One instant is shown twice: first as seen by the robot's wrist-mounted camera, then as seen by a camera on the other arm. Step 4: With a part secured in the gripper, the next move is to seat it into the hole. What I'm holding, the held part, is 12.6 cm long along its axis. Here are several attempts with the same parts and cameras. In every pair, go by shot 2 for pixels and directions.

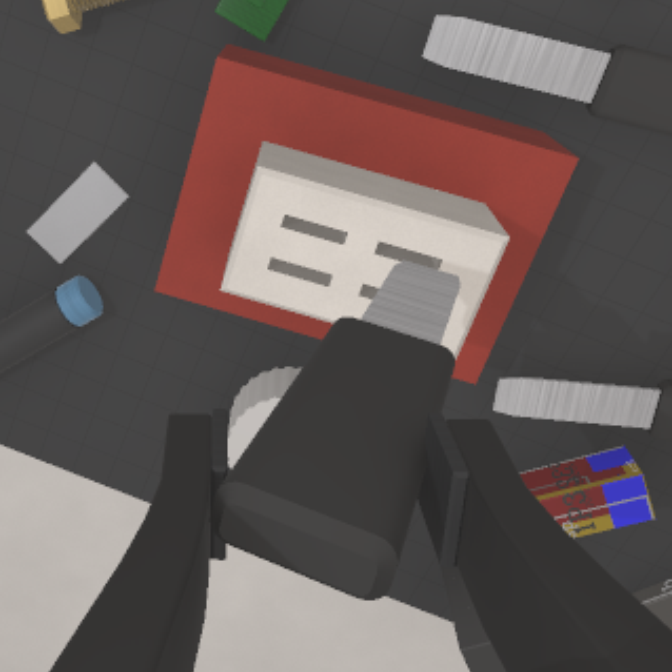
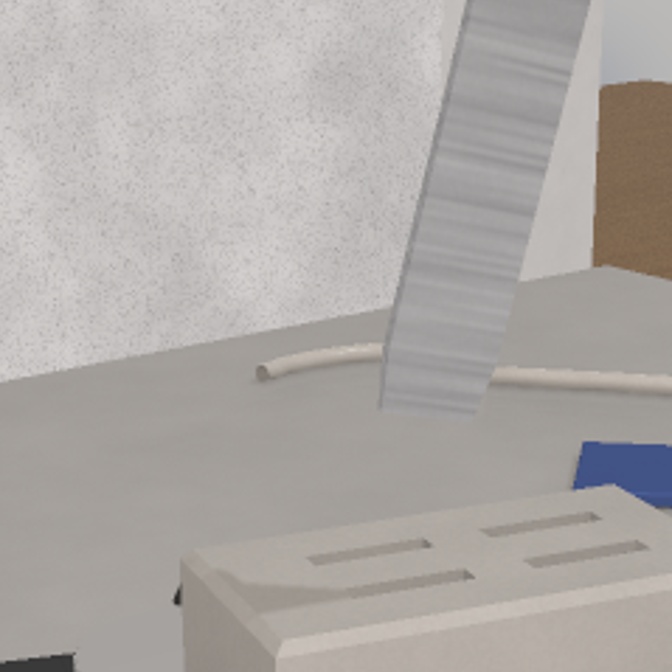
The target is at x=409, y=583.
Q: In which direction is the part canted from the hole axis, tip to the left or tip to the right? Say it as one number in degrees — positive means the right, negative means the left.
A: -13

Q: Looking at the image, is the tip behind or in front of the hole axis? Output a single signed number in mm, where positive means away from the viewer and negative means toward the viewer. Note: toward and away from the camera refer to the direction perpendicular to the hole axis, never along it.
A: -5

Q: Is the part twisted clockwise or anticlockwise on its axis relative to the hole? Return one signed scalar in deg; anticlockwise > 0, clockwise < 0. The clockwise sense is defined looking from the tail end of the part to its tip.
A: +5

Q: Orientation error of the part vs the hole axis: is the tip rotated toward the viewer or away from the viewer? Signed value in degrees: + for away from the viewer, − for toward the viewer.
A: -8
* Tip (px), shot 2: x=424, y=417

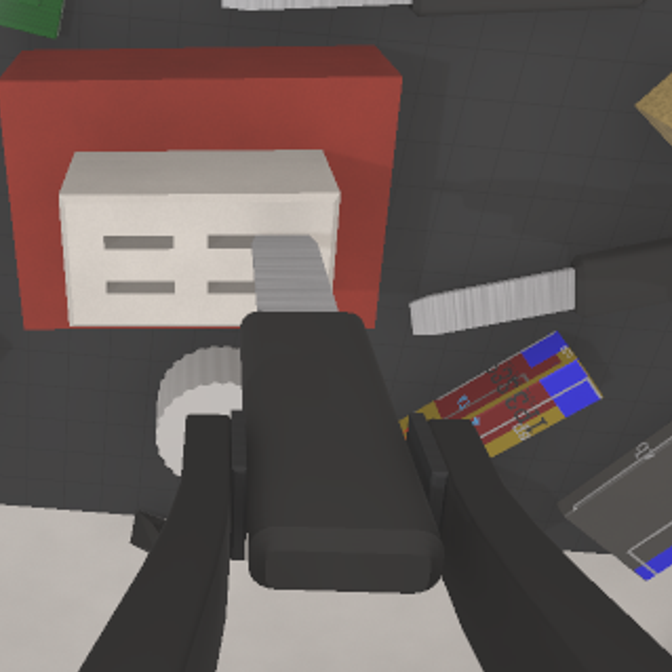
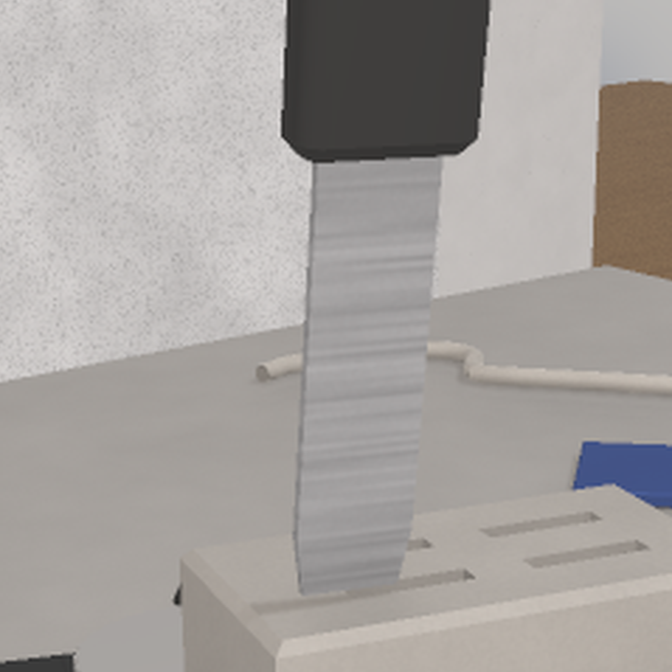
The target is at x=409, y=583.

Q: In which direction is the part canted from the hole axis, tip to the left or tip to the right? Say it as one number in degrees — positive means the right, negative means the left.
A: -4

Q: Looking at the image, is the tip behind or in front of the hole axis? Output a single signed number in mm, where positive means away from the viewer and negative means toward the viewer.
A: -6

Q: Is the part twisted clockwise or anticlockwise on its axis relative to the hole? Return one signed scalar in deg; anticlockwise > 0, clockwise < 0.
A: 0

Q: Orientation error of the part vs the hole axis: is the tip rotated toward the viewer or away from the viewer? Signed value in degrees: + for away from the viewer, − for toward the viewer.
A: +4
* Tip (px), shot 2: x=348, y=588

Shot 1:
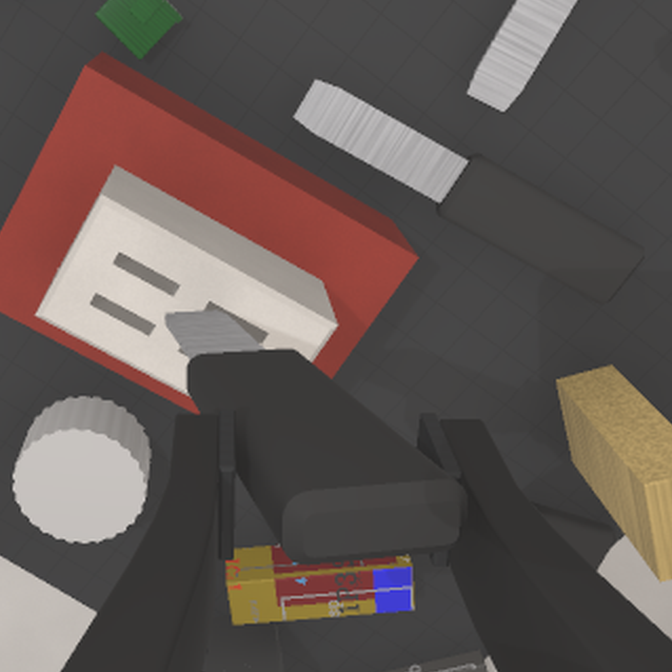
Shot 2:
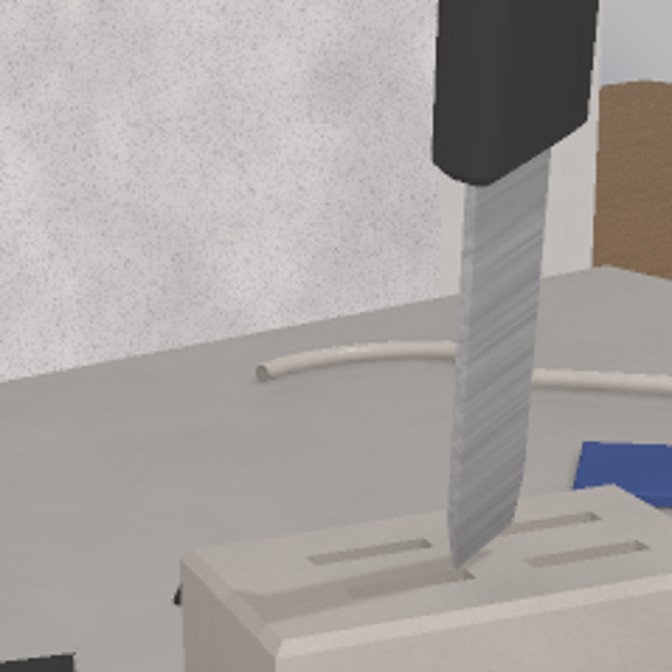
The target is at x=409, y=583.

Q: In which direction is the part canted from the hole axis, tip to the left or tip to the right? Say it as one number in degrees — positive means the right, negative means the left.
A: -2

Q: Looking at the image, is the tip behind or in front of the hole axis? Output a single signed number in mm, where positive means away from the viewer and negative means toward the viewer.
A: +8

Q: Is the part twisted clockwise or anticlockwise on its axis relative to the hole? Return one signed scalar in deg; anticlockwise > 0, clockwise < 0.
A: +30

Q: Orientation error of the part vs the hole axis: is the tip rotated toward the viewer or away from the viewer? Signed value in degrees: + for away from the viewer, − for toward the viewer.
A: +15
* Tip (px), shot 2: x=482, y=544
